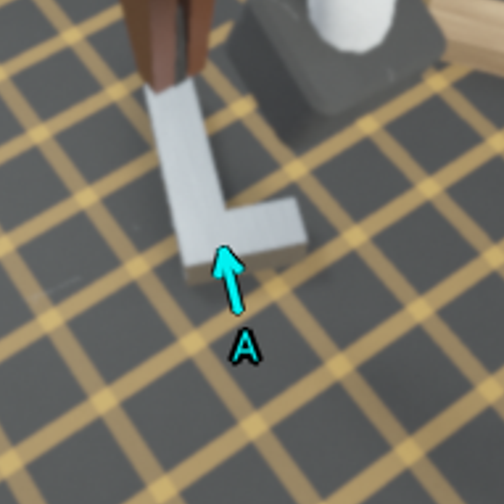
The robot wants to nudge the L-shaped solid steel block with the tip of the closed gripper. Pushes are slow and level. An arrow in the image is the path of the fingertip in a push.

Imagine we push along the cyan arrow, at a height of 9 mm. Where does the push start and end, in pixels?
From [237, 310] to [223, 251]

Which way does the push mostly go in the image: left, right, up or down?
up

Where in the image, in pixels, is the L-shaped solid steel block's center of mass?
[206, 191]

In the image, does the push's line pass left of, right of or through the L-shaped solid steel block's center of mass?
Through it

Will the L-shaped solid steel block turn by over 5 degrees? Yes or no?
No
